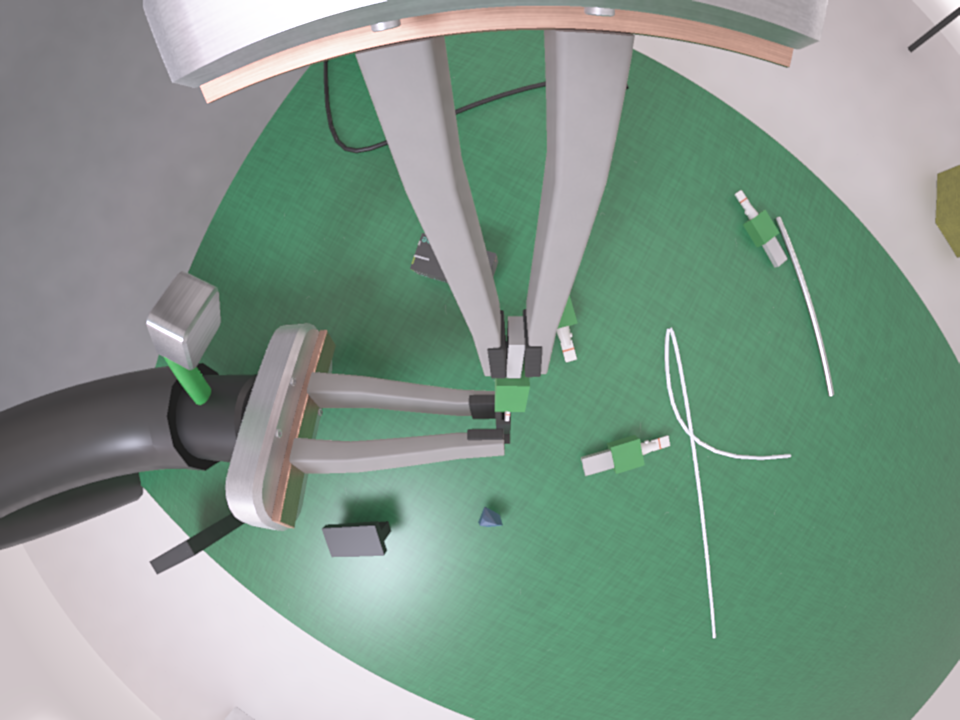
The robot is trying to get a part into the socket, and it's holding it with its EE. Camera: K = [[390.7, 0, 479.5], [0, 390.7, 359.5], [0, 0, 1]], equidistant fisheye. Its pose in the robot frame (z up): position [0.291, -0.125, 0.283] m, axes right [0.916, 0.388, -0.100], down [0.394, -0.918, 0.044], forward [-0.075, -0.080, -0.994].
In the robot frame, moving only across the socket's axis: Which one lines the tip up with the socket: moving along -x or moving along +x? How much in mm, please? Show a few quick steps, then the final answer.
Move right ≈ -1.9 mm, along [0.92, 0.40, -0.04]
Move farther from the camera ≈ 1.5 mm, along [-0.34, 0.72, -0.60]
x: -1.9 × 0.92 + 1.5 × -0.34 = -2.3 mm
So: 2.3 mm -x
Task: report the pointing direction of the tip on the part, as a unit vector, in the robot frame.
[0.17, -0.58, -0.80]
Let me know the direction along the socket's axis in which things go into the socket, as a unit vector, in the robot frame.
[0.21, -0.56, -0.80]
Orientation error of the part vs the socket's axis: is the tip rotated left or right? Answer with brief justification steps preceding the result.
Tip at (506,414)
50 mm back along its center line: (513,359)
If it were straight, that would be at (507,358)
The difference has a component of 6.0 px right
At about 2.49 px/mm, that's 6.0 / 2.49 = 2.4 mm
Its tail end leans asin(2.4 / 50) = 3° that way, so its tip points left
So: left
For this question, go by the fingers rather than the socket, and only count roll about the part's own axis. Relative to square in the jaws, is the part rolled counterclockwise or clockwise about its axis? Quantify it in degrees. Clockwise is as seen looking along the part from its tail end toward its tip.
0 degrees
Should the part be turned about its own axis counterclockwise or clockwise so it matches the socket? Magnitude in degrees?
0 degrees
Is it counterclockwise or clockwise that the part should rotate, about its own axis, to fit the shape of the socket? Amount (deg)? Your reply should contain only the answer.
0 degrees
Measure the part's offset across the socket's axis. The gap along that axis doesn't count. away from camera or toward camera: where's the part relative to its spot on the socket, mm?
toward camera, 1.5 mm
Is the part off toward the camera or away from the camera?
toward the camera
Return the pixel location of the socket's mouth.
(503,412)
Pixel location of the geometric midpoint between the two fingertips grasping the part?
(515,357)
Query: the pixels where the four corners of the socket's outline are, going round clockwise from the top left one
(501,405), (505,404), (505,419), (501,419)
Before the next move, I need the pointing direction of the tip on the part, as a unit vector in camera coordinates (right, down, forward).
[0.01, 0.56, 0.83]
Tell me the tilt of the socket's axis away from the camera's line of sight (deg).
27
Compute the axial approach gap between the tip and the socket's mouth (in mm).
0.2
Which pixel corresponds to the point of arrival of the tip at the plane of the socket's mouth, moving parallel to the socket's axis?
(506,414)
